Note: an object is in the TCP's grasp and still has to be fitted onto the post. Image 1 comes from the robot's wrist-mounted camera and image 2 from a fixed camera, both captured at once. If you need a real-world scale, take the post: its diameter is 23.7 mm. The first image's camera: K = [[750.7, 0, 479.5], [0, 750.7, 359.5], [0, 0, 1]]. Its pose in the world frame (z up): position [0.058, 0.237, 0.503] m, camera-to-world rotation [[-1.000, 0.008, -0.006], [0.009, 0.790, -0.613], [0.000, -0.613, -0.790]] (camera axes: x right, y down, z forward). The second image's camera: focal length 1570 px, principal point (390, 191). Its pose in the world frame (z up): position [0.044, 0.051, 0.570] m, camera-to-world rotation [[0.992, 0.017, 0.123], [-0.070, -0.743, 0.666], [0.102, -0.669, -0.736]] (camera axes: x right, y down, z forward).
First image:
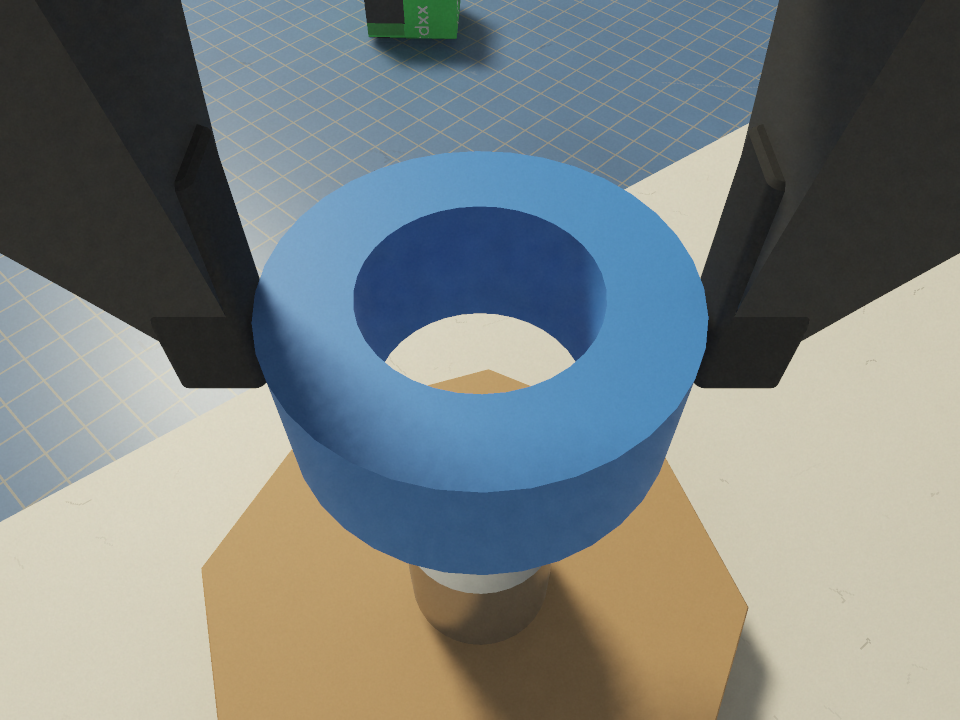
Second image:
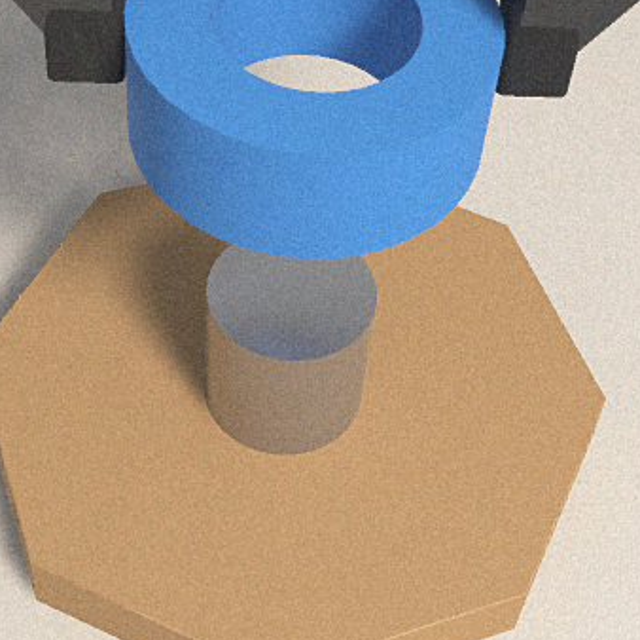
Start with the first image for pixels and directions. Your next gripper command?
It's lined up and straight, so slide it straight on.
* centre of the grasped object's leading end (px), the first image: (480, 393)
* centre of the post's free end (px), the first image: (480, 516)
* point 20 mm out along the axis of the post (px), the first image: (480, 447)
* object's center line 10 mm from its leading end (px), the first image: (480, 338)
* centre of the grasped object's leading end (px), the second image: (307, 123)
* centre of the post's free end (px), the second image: (292, 291)
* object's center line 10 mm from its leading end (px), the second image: (312, 64)
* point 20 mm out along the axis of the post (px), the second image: (300, 194)
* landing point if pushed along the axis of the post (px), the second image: (292, 289)
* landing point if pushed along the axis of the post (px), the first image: (480, 518)
